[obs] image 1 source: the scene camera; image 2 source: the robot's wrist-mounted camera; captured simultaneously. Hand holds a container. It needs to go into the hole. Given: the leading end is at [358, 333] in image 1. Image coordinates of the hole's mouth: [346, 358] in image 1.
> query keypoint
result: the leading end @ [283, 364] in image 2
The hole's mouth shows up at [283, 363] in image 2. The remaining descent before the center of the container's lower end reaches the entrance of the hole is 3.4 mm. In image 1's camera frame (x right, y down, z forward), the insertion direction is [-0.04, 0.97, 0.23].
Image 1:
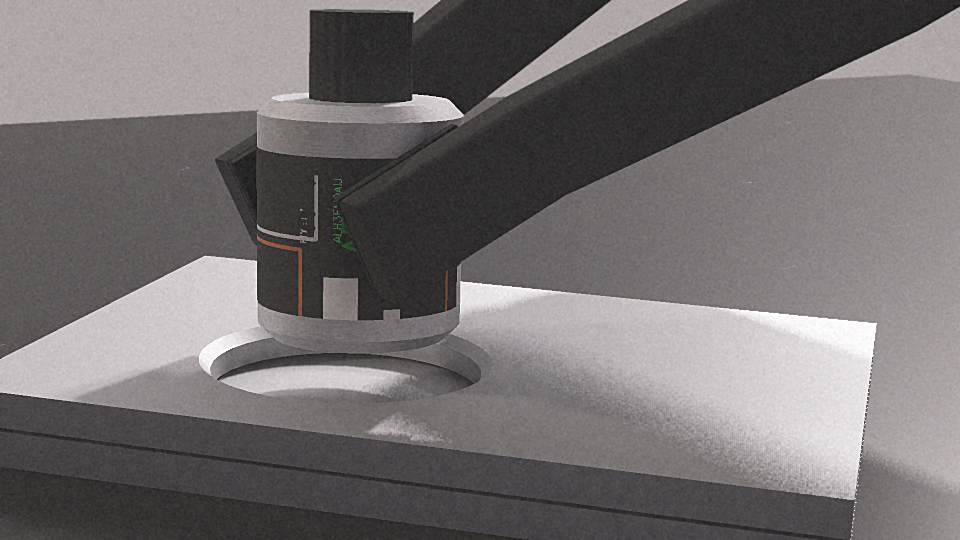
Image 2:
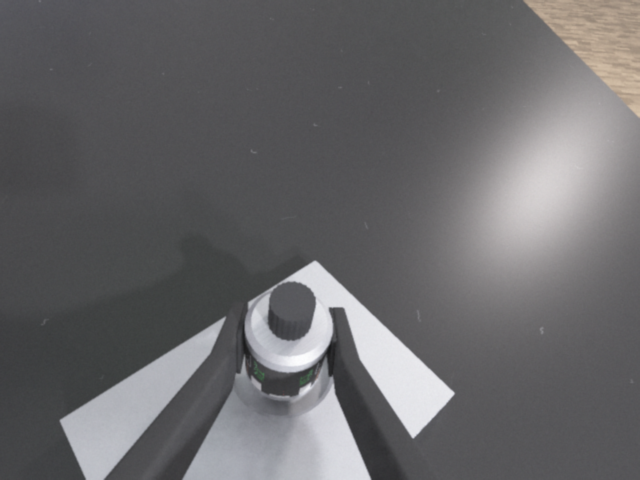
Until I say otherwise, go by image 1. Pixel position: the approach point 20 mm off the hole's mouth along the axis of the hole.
[349, 219]
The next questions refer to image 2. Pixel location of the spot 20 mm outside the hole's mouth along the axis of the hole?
[283, 338]
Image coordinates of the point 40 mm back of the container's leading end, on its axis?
[291, 309]
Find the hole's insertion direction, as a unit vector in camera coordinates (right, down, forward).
[-0.08, 0.67, 0.74]
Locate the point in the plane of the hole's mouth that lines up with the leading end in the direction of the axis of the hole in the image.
[282, 368]
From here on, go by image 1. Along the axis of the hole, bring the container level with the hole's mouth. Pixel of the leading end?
[358, 356]
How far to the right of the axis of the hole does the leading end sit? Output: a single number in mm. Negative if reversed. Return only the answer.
1.6
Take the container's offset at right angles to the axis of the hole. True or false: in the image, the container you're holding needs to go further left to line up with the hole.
True
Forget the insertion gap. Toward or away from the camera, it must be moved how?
Toward the camera
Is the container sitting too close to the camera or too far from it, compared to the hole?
Too far
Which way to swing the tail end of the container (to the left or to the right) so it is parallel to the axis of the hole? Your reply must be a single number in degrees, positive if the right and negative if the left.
0.9
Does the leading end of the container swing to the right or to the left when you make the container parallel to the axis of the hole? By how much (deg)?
Left, 0.9°
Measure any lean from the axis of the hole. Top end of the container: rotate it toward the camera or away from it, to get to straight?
Toward
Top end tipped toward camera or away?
away
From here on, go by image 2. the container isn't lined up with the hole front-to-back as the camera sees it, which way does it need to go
back, away from the camera
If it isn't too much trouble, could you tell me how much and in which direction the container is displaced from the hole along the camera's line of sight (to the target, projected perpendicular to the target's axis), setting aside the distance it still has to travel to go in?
1.9 mm toward the camera
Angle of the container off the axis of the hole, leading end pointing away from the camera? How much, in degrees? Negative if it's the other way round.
0.9
